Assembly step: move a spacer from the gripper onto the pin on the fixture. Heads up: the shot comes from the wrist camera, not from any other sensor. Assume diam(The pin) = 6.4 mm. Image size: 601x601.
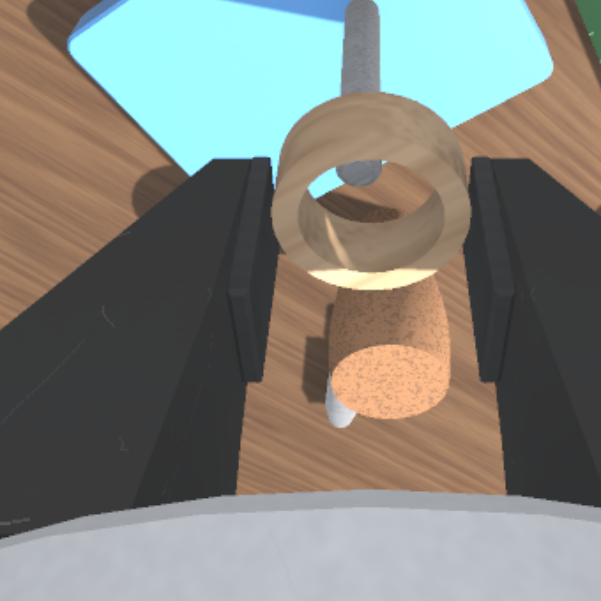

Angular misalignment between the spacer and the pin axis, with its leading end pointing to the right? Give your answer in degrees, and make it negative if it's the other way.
0
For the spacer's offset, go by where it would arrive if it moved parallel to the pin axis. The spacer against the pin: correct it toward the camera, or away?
away
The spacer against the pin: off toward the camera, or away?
toward the camera
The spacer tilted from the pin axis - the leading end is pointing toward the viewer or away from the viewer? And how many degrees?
0°
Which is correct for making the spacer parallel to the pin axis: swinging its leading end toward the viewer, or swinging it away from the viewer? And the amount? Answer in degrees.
0°
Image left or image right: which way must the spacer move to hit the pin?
Image left
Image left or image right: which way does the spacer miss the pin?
Image right
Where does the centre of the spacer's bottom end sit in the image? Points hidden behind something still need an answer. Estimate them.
(371, 171)
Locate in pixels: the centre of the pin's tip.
(358, 173)
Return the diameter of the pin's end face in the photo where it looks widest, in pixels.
29 px
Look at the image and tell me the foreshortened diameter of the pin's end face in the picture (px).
23 px
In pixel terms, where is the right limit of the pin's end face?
(373, 173)
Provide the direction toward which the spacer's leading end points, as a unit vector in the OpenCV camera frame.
[0.00, -0.66, 0.75]
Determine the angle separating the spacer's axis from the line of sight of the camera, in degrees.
37°
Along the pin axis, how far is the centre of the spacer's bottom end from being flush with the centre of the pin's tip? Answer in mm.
1.2 mm
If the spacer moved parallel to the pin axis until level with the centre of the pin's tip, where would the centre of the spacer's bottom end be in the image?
(371, 165)
